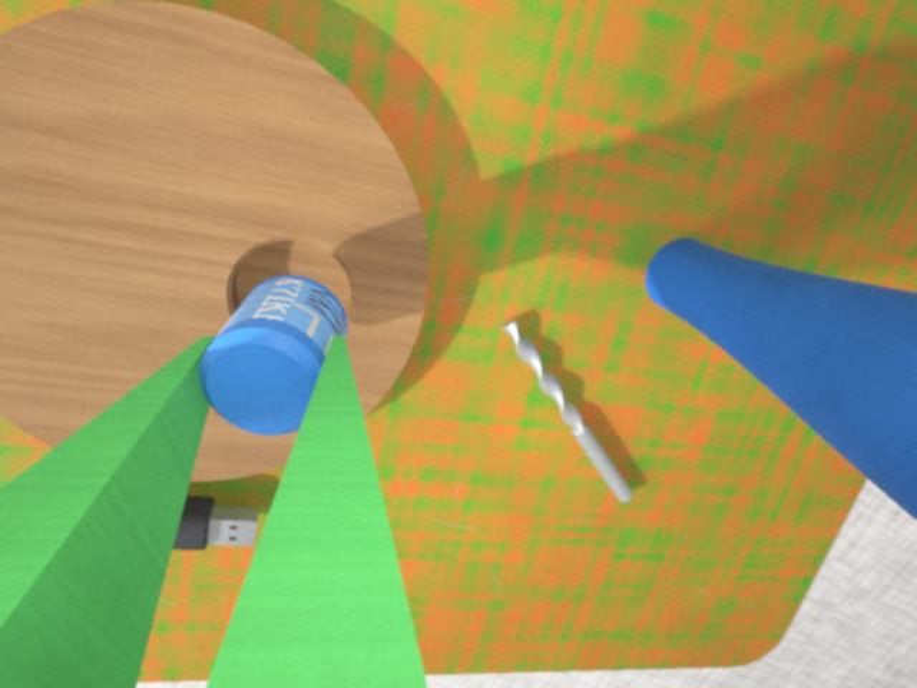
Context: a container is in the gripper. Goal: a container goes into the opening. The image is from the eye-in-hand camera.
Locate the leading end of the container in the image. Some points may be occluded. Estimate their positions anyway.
x=298, y=319

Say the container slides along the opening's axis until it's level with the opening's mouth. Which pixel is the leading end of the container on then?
x=299, y=304

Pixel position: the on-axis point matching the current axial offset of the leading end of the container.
x=290, y=313

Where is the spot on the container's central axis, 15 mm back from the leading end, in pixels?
x=280, y=352

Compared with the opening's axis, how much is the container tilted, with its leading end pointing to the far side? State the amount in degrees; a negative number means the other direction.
-7

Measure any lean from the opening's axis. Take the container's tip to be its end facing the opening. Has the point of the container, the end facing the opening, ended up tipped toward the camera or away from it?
Toward the camera

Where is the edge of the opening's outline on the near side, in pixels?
x=299, y=241

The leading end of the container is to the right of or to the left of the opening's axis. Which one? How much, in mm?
Right, 1.6 mm

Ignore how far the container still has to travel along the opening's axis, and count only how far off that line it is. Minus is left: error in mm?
1.6 mm

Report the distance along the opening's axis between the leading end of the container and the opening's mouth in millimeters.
10.6 mm

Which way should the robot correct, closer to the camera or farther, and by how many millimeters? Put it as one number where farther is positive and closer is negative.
-1.2 mm
